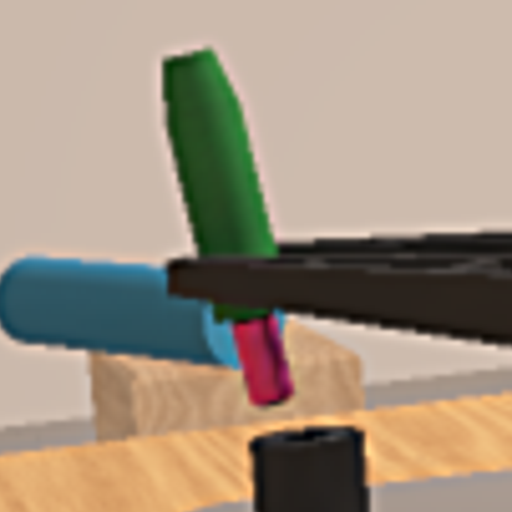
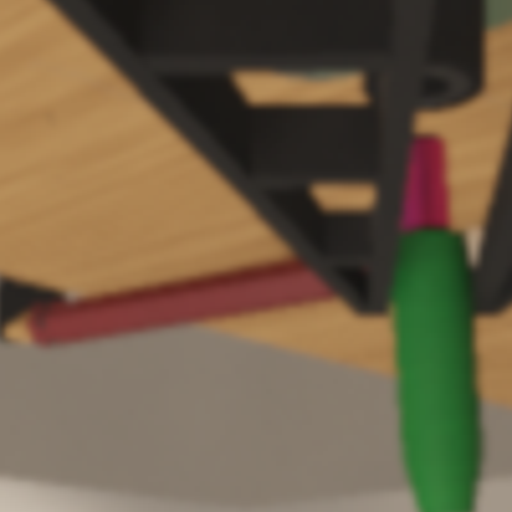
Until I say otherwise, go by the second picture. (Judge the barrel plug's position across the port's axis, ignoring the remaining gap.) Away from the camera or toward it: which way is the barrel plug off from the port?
away
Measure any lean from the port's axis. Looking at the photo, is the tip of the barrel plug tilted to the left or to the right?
To the left.
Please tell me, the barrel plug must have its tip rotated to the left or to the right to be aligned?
To the right.
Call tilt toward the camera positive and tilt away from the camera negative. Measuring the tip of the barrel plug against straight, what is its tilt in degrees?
+8°
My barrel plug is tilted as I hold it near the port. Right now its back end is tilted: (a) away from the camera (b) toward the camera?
a
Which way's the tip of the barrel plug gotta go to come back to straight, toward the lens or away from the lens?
Away
